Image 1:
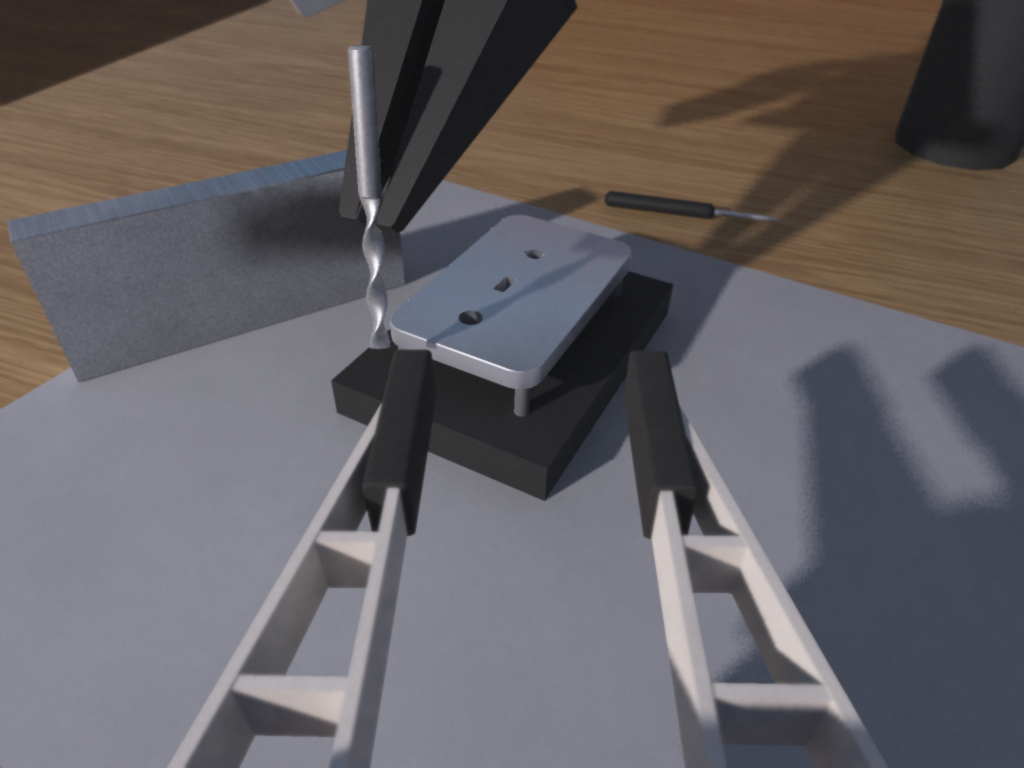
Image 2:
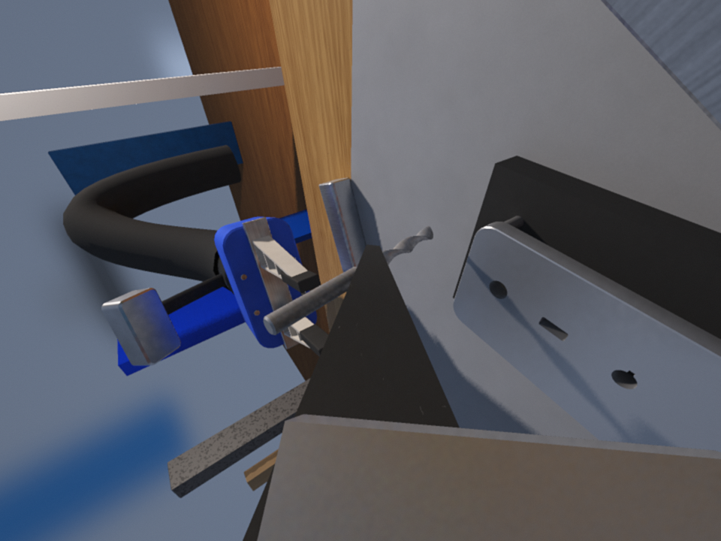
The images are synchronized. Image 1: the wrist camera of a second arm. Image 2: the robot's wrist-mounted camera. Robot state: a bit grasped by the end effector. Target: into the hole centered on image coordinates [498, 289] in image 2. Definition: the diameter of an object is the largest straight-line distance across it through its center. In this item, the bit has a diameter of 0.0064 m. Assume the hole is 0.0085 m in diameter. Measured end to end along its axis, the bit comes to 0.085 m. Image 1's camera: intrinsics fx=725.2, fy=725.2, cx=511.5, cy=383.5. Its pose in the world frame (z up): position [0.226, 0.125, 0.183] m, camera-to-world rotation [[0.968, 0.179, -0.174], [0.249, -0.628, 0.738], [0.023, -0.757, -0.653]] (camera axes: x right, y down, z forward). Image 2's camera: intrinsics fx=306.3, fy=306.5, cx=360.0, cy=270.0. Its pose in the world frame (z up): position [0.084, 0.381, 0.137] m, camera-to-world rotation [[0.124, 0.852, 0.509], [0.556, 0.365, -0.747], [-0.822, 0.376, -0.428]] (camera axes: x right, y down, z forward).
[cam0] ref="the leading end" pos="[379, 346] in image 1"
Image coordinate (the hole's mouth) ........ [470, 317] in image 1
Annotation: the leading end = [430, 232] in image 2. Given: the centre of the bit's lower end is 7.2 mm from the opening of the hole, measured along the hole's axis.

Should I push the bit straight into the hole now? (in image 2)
No. Swing the bit's tail end 6° up in the image and 10° away from the camera, pivoting on its leading end. Move the bit 36.0 mm down in the image and 10.7 mm towards the camera. Then push it straight in.
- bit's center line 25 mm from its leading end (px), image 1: [375, 270]
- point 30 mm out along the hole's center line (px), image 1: [469, 240]
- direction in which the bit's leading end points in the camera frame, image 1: [-0.03, 0.87, 0.49]
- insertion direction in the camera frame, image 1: [-0.02, 0.76, 0.65]
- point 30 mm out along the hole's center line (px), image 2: [448, 321]
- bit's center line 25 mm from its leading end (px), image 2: [395, 252]
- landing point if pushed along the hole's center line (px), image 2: [441, 227]
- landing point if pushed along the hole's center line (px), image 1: [382, 364]
